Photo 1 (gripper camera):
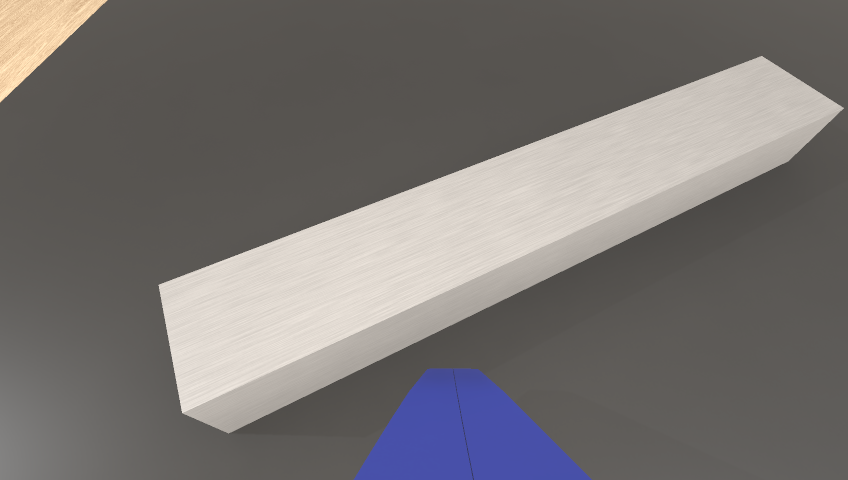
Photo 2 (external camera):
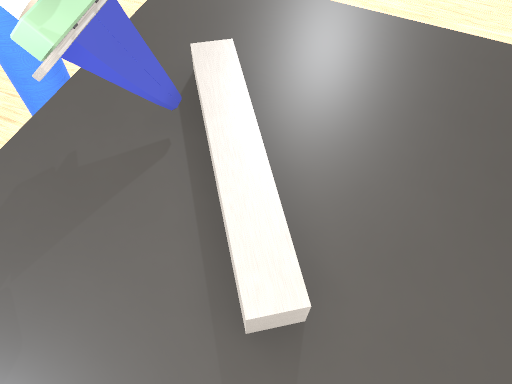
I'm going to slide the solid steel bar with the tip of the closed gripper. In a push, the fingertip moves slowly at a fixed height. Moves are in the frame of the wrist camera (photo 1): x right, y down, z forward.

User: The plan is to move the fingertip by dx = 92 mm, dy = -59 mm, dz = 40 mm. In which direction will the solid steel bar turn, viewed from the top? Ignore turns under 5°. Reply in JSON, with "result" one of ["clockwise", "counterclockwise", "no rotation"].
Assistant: {"result": "no rotation"}
